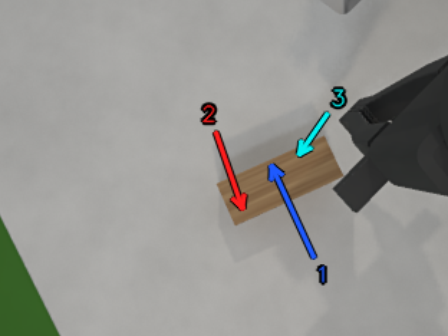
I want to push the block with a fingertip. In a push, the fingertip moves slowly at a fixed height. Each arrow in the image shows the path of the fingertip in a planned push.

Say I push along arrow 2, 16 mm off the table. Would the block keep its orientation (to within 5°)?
No
